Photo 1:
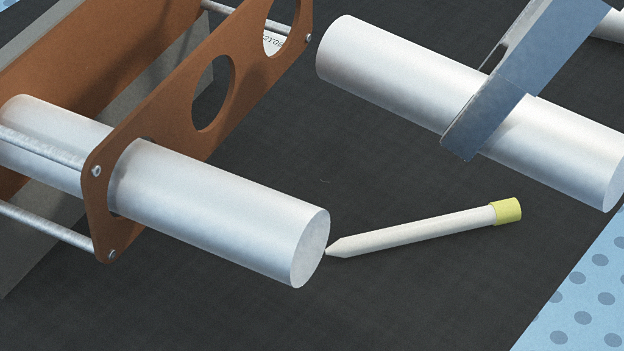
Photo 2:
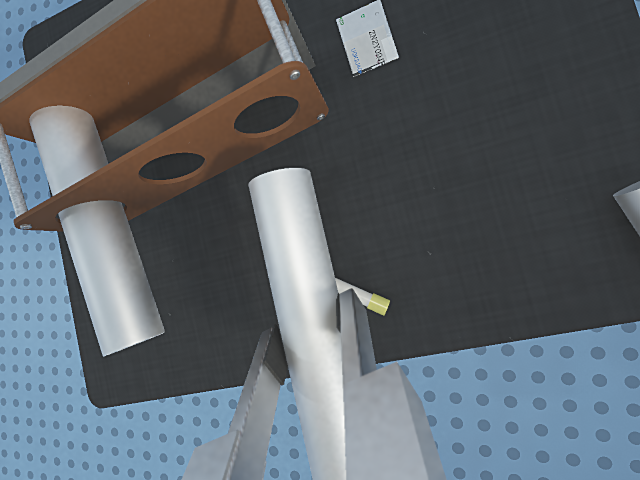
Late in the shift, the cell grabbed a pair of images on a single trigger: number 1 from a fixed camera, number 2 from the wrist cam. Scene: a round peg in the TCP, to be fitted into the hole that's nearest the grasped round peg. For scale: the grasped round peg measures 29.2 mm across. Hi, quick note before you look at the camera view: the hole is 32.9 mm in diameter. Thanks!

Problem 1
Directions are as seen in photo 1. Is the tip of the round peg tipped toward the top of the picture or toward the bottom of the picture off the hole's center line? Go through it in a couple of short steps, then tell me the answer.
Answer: Tip at (336, 47)
50 mm back along its center line: (436, 93)
If it were straight, that would be at (445, 83)
The difference has a component of 11.8 px toward the bottom of the picture
At about 2.5 px/mm, that's 11.8 / 2.5 = 4.7 mm
Its rear end leans asin(4.7 / 50) = 5° that way, so its tip points toward the top of the picture
Answer: Up

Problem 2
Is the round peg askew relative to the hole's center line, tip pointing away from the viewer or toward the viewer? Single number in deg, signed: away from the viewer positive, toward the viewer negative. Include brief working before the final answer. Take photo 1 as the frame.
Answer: If it were straight, the round peg would be seen about 69° from end-on
It's seen about 62° from end-on
Its rear end leans 69 - 62 = 7° toward the viewer, so its tip points away from the viewer
Answer: 7

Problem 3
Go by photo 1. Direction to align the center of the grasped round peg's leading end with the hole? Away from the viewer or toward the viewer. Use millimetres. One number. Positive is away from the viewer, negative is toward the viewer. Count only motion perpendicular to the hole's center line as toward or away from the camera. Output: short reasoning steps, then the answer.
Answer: Photo 1: tip at (336, 47), hole at (282, 21)
Photo 2: tip at (279, 179), hole at (267, 118)
Let g be the gap along the axis, d the offset away from photo 1's camera, and s the offset downward in photo 1
s ≈ 3.4 mm
In photo 1 it looks 24.9 mm out along the axis: 0.91 g + 0.41 d = 24.9
In photo 2 it looks -5.4 mm across the axis (right is positive): 0.89 d - 0.46 s = -5.4
Solving: g = 29.3 mm, d = -4.3 mm
Answer: 4.3
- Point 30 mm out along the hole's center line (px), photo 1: (343, 41)
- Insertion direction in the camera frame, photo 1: [-0.88, -0.33, 0.35]
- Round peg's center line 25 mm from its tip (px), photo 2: (291, 231)
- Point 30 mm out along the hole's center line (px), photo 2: (290, 176)
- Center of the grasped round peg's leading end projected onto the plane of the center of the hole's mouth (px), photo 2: (257, 123)
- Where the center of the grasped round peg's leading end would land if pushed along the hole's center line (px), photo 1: (276, 28)

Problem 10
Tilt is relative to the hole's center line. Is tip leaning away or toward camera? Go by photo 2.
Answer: toward

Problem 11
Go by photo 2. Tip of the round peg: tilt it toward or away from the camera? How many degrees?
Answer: Away, 2°
